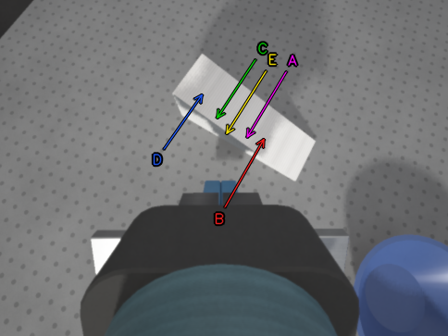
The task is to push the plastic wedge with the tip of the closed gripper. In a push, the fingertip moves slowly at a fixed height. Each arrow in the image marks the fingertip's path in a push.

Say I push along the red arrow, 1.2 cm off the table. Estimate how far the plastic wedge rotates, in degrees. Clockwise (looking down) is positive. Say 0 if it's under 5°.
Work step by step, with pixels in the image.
The push goes from [224, 207] to [263, 139].
In the image, it goes mostly up.
The center of mass is at [232, 113].
The push's line passes right of the center of mass.
Pushing up, right of the center of mass, turns it counterclockwise.
Answer: -20
